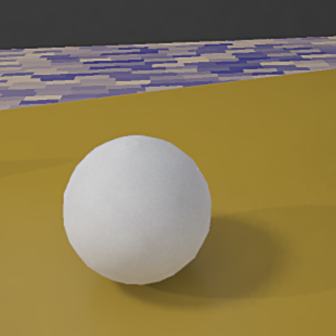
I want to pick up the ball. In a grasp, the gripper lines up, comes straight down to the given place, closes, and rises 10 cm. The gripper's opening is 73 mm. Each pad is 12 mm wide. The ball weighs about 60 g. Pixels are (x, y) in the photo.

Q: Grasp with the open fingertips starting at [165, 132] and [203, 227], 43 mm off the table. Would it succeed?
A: No.
